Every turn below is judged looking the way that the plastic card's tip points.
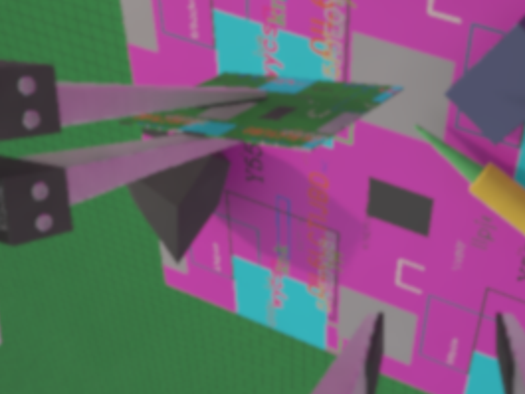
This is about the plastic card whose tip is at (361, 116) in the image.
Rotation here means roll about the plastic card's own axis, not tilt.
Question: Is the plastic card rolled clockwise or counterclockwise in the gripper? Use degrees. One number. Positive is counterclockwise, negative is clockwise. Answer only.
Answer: -16
